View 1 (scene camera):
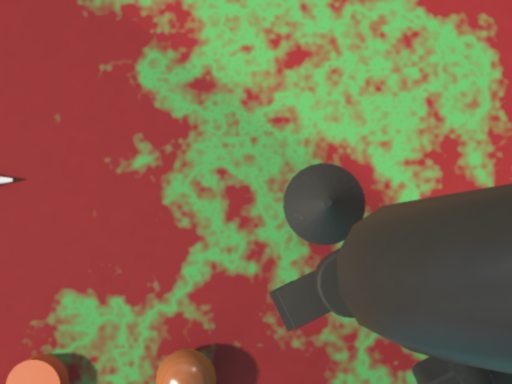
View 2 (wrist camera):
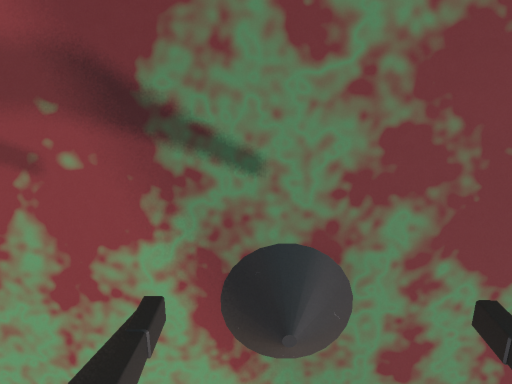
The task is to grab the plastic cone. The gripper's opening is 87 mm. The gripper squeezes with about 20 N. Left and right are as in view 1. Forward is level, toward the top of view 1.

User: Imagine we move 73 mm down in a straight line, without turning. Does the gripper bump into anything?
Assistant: Yes
